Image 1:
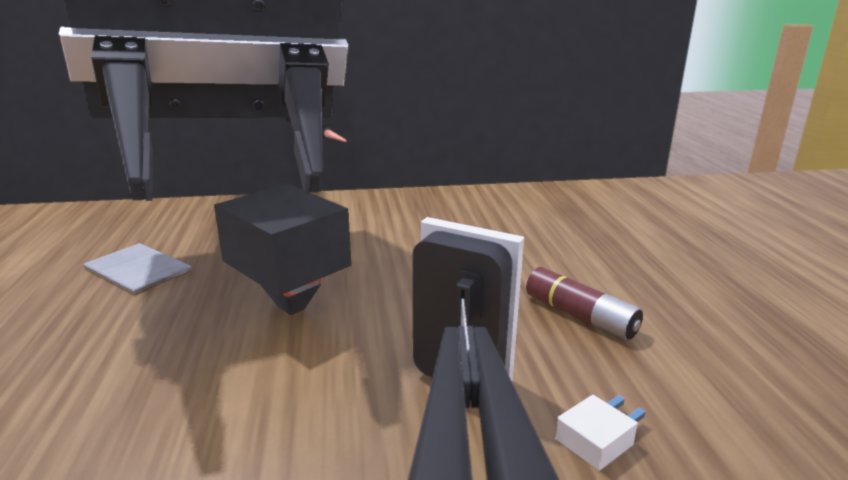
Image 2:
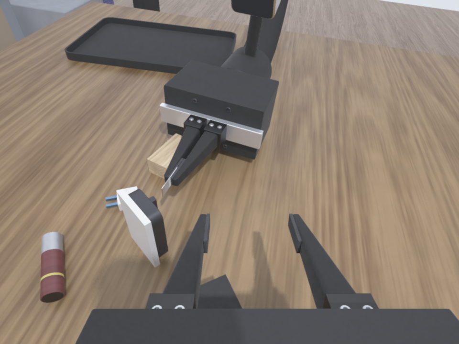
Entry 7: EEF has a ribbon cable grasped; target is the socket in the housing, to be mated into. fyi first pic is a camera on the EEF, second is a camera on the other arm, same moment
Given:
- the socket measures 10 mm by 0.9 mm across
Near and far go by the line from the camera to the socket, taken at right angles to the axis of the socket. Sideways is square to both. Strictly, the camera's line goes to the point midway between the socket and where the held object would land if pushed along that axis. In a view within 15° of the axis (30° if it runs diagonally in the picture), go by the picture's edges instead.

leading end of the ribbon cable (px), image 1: (462, 312)
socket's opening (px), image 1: (462, 304)
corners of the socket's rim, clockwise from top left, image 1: (461, 290), (463, 291), (462, 318), (460, 317)
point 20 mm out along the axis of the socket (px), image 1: (433, 335)
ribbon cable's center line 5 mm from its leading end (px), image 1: (463, 321)
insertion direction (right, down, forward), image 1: [0.46, -0.37, 0.81]
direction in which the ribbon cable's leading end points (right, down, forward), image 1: [0.00, -0.43, 0.90]
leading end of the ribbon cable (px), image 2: (162, 192)
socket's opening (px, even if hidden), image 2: (155, 203)
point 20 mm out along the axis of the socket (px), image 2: (177, 190)
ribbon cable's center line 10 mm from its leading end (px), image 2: (168, 183)
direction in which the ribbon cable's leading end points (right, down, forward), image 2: [-0.34, 0.65, -0.68]
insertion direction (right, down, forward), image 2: [-0.73, 0.45, -0.51]
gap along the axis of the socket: 8.3 mm
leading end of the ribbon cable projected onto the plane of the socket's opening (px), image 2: (152, 198)
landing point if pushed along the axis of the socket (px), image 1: (473, 300)

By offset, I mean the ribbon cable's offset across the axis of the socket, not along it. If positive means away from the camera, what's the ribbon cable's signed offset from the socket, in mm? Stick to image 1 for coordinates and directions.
-4.1 mm

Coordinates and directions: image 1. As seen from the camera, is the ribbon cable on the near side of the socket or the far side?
near

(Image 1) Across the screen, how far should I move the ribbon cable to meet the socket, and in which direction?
1.7 mm to the left

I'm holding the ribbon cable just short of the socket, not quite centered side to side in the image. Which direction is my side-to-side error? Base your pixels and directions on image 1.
Rightward.

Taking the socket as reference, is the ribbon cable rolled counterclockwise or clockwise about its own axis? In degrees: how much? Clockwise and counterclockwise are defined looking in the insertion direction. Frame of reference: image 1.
0°

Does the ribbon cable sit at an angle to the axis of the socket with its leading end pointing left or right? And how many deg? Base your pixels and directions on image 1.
23° left

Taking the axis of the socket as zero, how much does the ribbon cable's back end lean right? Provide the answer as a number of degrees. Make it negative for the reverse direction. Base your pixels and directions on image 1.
23

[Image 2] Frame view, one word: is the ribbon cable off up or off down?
up
